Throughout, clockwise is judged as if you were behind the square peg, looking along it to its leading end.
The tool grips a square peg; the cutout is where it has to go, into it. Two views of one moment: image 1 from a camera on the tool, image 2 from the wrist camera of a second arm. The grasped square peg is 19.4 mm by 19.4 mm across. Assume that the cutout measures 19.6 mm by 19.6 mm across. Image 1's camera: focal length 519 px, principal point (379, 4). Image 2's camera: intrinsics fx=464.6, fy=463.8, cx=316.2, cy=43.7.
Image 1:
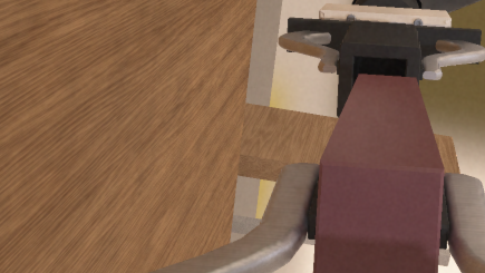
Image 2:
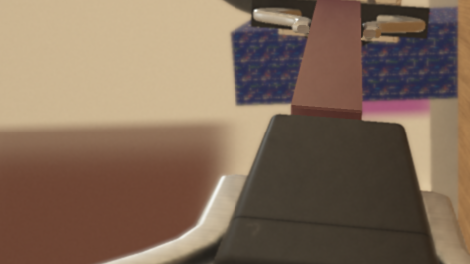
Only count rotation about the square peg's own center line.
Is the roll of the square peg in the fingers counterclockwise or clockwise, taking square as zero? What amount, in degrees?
0 degrees
